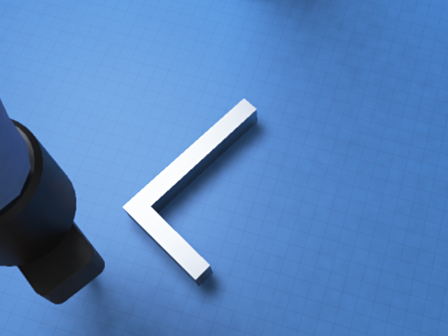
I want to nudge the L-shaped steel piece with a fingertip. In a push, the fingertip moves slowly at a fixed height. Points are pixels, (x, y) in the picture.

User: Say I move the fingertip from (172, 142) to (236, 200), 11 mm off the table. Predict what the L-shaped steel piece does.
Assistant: It slides, and turns clockwise by about 45° (seen from above).
